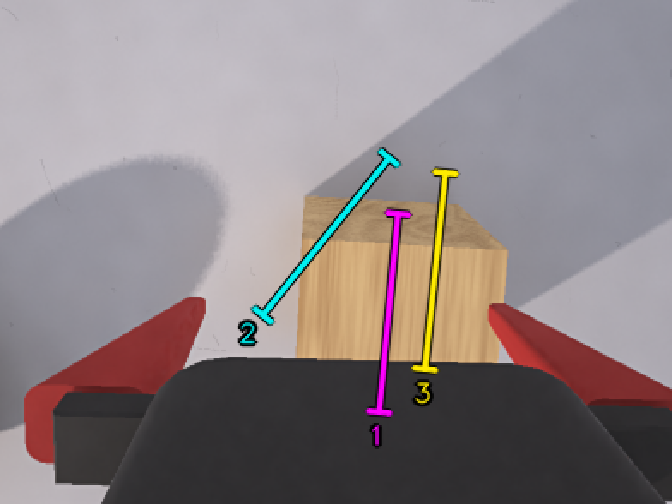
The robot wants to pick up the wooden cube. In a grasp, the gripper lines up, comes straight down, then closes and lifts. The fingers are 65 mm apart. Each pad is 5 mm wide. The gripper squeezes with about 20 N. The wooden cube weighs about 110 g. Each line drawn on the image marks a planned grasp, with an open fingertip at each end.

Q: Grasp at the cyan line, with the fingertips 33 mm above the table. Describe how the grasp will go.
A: It slips out as the fingers close.
